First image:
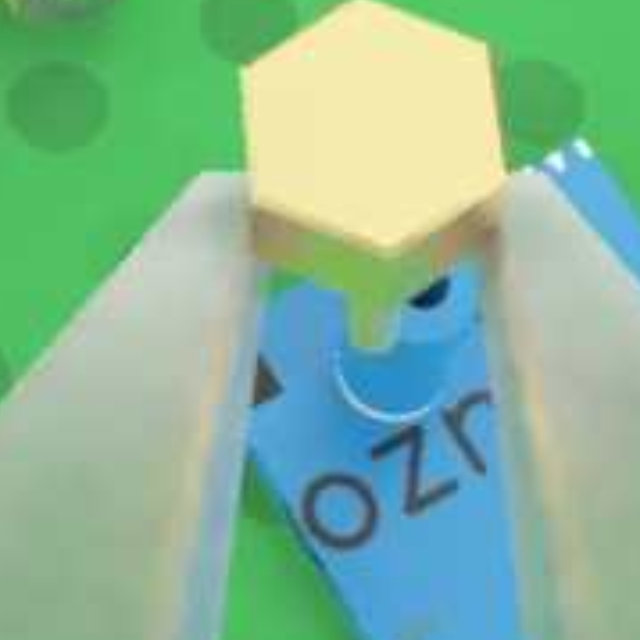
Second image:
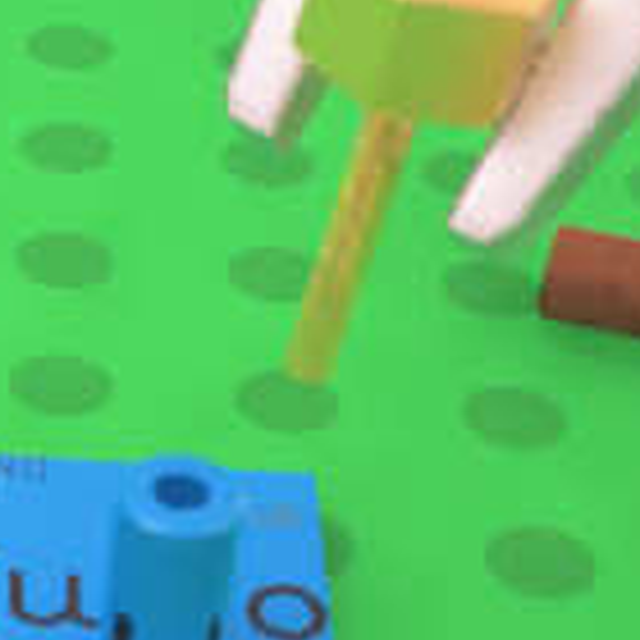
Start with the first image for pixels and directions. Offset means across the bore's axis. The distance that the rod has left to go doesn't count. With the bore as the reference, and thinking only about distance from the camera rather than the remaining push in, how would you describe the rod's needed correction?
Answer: Further from the camera
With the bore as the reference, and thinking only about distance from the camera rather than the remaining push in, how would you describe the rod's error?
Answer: Closer to the camera than the target
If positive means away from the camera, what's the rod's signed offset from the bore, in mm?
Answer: -9.9 mm
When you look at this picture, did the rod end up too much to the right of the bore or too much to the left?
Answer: left
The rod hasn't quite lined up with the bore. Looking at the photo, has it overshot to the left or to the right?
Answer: It has overshot to the left.
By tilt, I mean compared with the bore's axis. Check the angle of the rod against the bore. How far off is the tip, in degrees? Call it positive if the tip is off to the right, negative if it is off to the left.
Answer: +6°
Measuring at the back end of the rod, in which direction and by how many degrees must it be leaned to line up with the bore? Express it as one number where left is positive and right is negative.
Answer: -6°
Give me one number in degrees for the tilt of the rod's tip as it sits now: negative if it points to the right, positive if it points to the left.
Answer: -6°
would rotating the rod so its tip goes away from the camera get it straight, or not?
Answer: no
